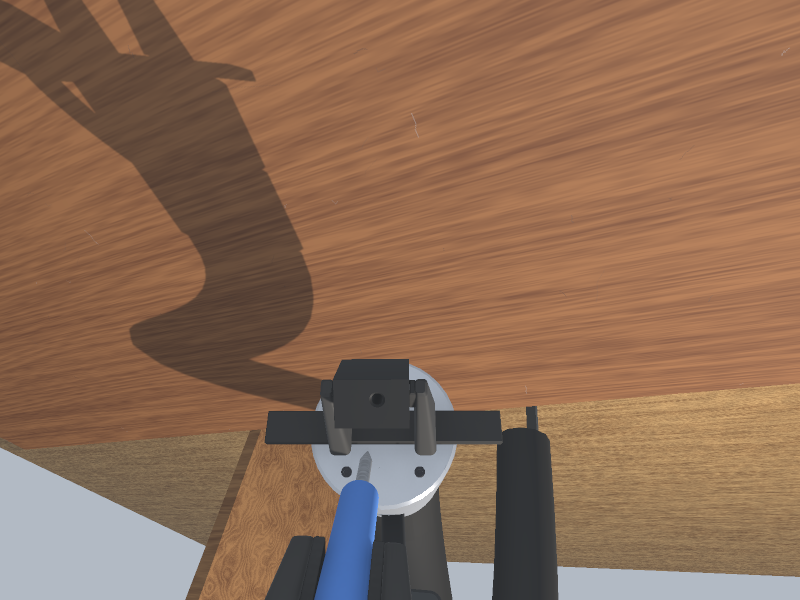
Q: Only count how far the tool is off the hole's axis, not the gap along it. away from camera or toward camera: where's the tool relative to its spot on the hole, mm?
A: away from camera, 4 mm
